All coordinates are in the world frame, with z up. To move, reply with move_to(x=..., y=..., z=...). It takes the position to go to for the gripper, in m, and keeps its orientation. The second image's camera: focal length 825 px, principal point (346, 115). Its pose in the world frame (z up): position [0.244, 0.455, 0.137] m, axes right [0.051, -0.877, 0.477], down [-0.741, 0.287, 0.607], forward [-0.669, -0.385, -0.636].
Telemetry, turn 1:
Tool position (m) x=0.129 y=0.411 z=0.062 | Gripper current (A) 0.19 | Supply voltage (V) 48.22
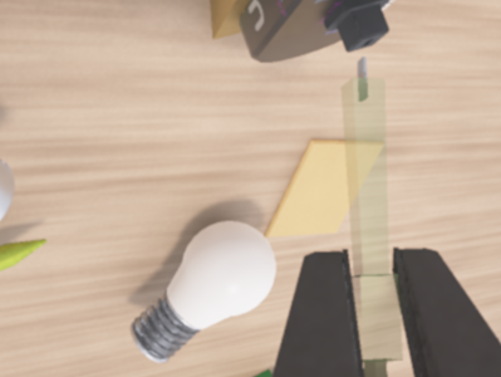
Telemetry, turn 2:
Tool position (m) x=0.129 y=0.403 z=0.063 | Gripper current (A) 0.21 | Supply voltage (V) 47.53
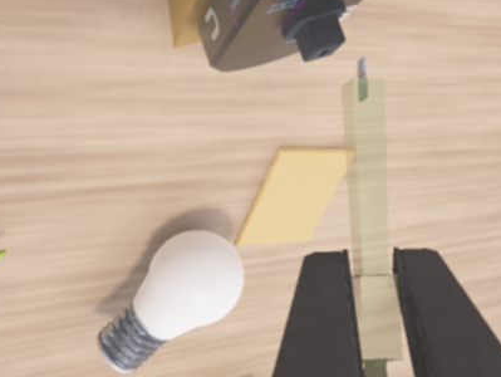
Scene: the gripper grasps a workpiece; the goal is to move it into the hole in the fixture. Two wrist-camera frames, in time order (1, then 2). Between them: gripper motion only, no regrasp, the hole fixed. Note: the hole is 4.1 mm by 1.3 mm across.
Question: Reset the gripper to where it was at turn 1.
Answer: move_to(x=0.129, y=0.411, z=0.062)
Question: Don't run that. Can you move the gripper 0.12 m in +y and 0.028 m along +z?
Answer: move_to(x=0.129, y=0.523, z=0.091)
